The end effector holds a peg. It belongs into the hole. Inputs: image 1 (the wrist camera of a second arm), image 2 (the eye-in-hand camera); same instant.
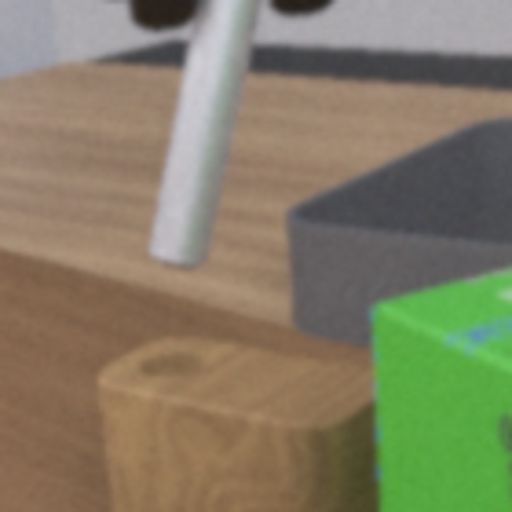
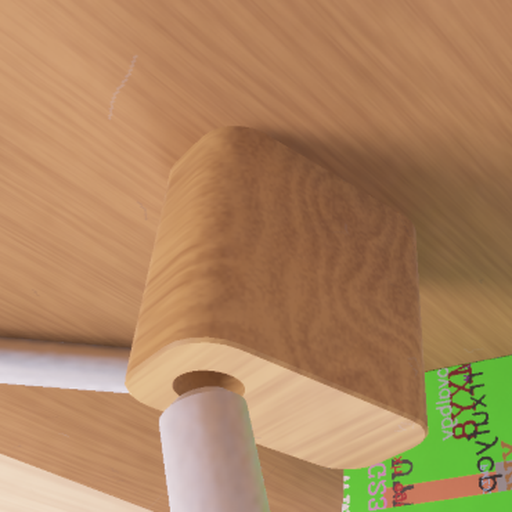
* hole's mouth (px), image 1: (172, 365)
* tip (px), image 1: (176, 263)
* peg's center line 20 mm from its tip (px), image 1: (198, 157)
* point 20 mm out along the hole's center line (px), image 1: (161, 254)
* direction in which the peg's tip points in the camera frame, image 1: [-0.18, 0.94, 0.30]
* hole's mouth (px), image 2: (208, 388)
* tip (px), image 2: (201, 403)
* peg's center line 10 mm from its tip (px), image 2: (215, 480)
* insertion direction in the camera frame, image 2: [0.00, -0.74, 0.67]
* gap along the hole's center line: 12.1 mm
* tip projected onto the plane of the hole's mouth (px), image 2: (213, 319)
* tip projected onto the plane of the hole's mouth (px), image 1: (182, 325)

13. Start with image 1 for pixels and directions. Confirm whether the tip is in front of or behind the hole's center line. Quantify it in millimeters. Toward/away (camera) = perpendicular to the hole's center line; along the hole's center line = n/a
19.6 mm behind

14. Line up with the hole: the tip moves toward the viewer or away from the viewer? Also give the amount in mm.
19.6 mm toward

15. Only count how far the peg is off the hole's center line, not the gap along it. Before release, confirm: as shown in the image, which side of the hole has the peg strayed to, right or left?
Right

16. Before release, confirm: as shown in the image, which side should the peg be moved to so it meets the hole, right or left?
Left

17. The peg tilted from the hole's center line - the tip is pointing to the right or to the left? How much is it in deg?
16 degrees left

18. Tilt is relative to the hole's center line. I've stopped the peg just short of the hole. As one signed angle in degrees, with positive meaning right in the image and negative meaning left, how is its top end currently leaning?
16°

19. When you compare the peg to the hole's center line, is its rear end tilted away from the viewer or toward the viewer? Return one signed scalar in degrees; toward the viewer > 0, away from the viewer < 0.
-2

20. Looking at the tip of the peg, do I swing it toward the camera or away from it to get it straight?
Away
